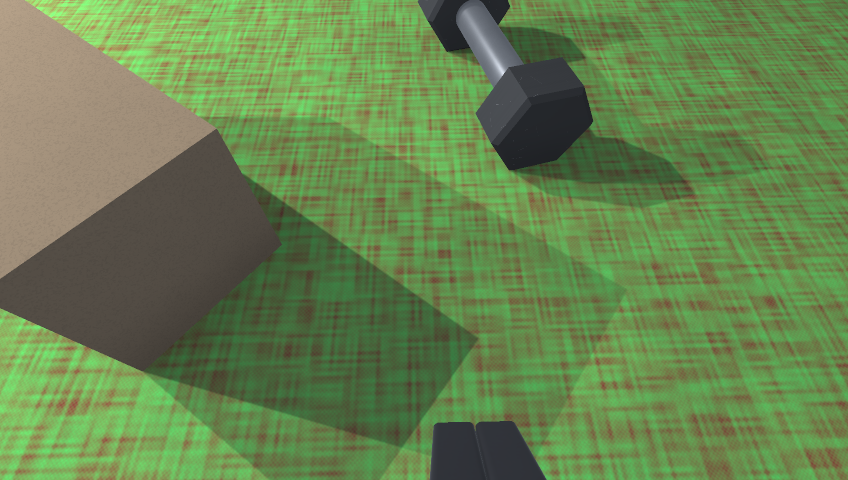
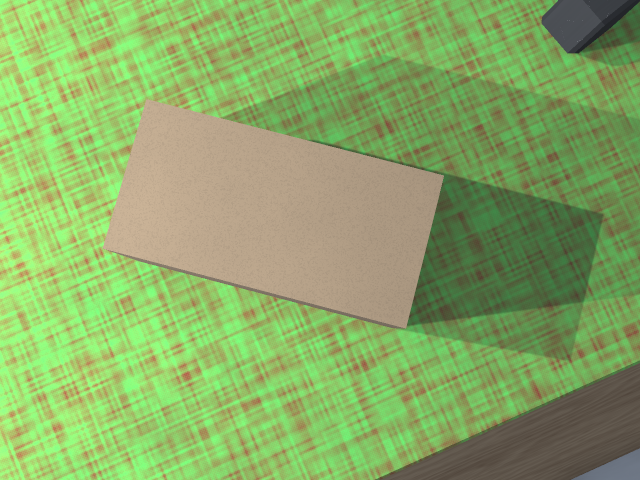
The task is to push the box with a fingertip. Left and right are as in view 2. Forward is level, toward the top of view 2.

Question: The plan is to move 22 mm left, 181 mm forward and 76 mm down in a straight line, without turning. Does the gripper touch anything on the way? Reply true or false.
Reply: true
